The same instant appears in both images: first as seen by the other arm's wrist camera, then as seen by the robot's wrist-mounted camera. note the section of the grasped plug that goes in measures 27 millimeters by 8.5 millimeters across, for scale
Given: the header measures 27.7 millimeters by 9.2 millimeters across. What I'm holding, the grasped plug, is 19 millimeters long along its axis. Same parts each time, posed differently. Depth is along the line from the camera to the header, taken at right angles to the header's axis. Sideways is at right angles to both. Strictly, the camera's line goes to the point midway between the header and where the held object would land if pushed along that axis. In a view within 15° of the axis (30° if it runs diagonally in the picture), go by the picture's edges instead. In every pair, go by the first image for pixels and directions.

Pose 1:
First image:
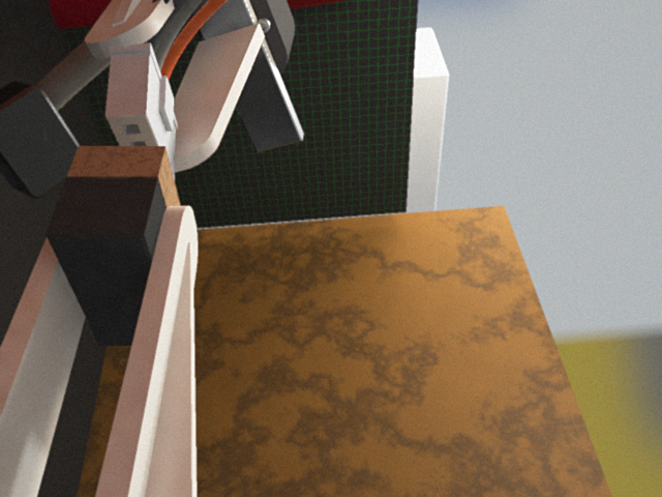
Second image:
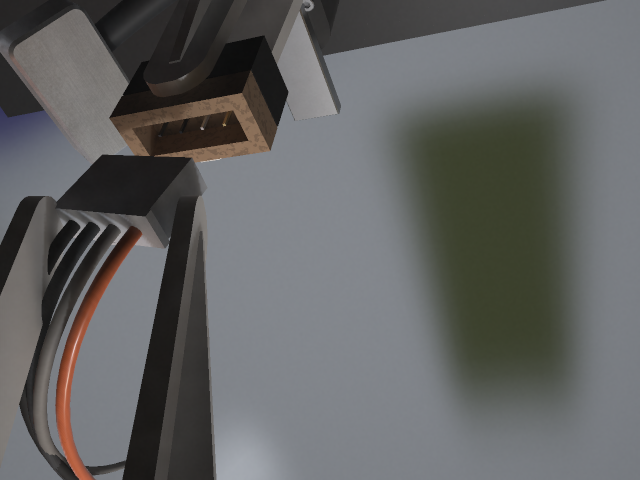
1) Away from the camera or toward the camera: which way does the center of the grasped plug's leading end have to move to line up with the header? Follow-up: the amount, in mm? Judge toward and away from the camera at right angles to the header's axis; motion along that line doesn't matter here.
4 mm away

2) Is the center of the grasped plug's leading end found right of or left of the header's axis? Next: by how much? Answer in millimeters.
3 mm left

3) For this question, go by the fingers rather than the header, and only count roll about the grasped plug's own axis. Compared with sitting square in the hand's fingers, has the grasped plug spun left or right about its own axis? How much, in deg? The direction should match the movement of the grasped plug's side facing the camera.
18° right

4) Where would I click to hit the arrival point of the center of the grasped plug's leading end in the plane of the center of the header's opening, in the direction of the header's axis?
(131, 194)

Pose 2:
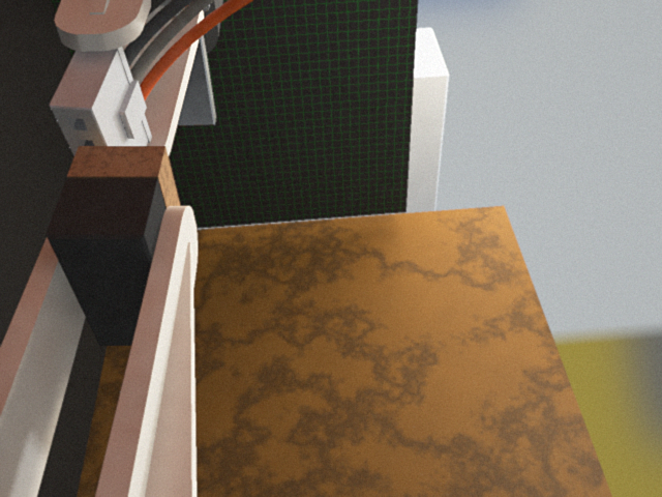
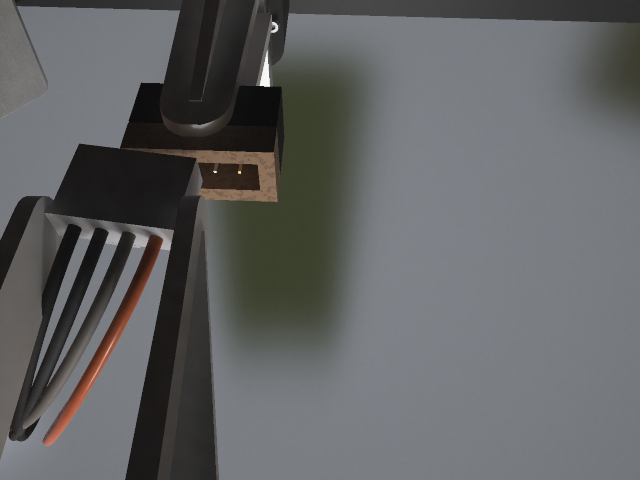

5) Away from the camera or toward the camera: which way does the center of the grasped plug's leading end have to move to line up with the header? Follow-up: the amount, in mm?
7 mm away

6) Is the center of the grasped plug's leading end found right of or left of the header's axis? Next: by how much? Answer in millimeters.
13 mm left

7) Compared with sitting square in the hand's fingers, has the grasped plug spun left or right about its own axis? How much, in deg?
1° right

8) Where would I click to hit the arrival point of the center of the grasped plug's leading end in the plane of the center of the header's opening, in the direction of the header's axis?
(86, 169)

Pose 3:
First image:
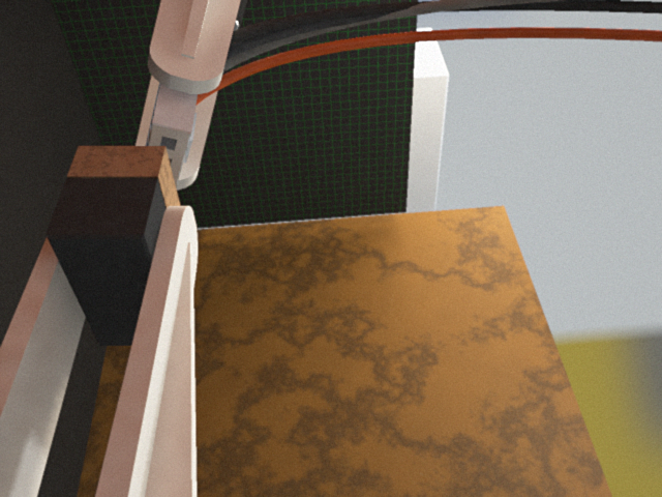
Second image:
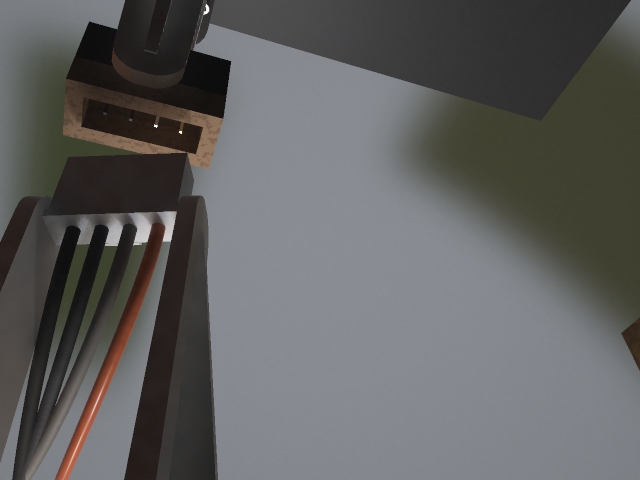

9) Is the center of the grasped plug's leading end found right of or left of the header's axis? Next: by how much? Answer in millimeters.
2 mm right

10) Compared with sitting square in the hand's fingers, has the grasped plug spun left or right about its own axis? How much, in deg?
2° right

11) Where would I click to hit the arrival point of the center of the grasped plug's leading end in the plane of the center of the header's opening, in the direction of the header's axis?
(152, 209)

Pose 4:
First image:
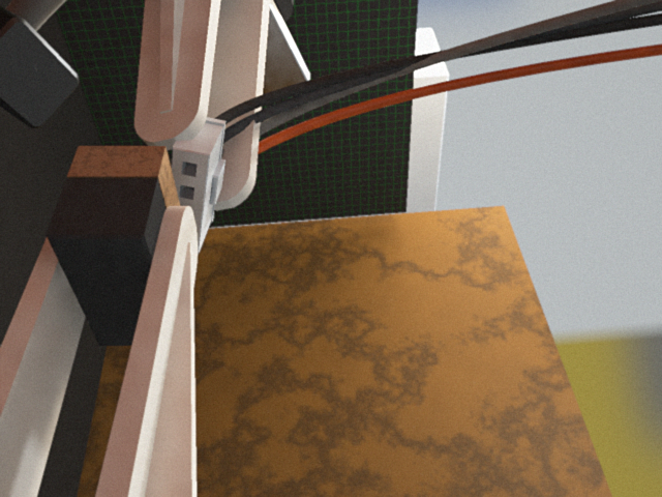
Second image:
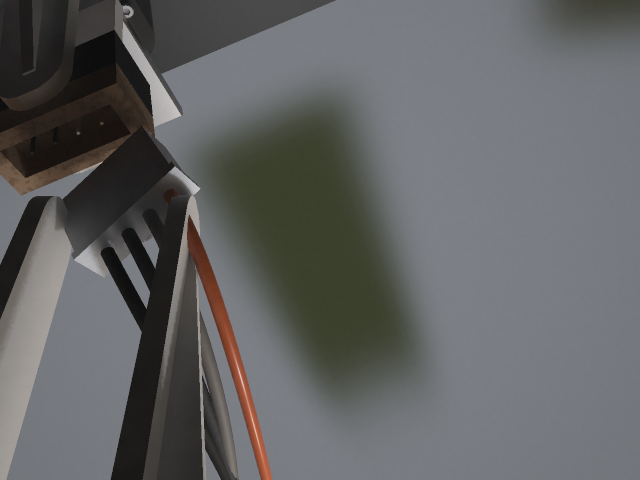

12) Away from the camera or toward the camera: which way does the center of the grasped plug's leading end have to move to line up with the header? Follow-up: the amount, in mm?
4 mm toward

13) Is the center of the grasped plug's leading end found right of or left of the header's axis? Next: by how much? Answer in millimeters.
9 mm right

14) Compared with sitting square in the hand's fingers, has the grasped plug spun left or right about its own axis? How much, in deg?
31° right

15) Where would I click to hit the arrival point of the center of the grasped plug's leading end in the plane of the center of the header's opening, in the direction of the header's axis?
(180, 229)

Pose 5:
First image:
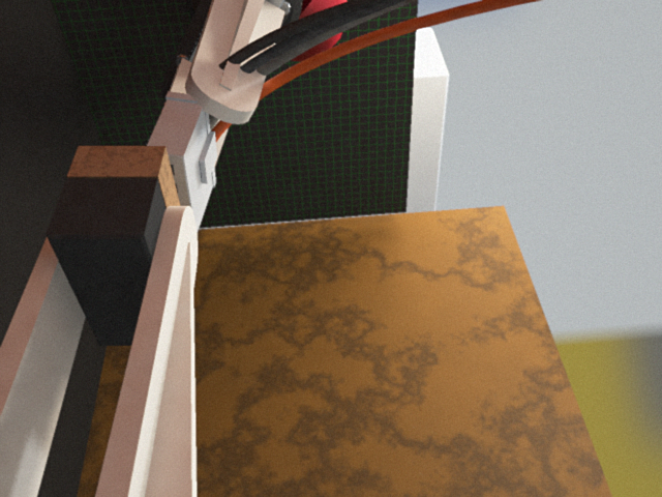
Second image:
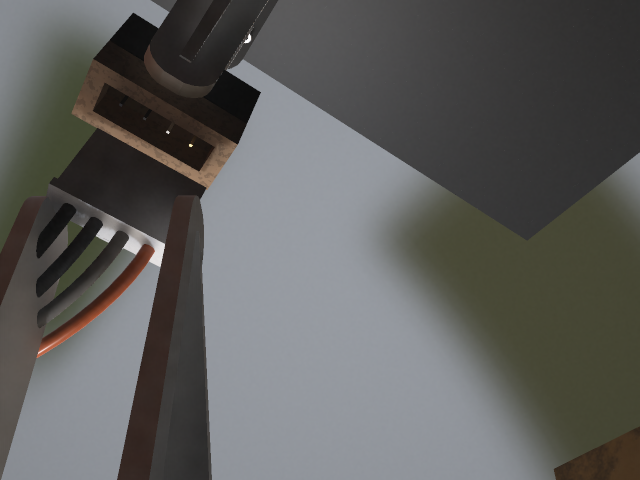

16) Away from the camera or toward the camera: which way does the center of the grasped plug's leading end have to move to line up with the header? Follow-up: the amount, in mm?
2 mm toward

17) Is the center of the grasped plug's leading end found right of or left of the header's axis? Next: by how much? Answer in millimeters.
6 mm right

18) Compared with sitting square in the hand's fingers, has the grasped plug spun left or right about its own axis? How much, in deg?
27° left

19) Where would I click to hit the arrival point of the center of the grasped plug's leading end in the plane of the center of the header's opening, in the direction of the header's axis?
(166, 219)

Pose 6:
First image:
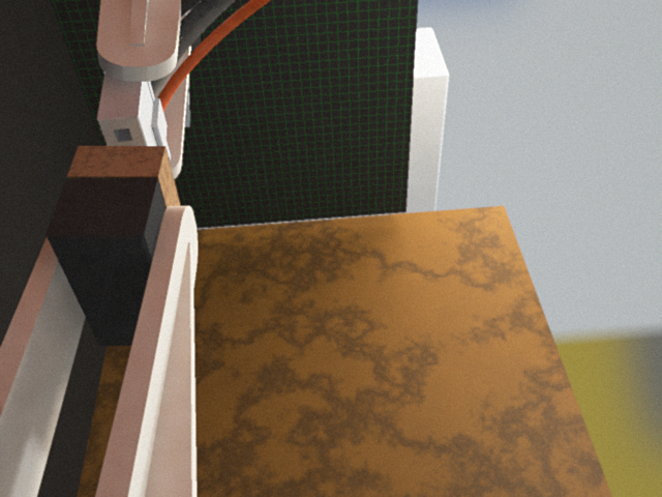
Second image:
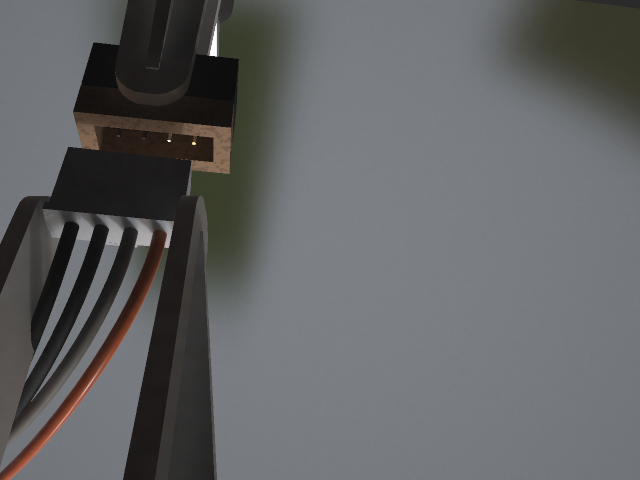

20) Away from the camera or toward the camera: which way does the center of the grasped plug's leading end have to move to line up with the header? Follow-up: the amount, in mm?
3 mm away

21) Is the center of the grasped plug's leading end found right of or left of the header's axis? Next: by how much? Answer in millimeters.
4 mm left

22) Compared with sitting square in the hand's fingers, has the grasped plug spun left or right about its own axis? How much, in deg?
9° left

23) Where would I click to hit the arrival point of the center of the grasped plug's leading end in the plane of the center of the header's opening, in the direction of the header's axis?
(125, 196)
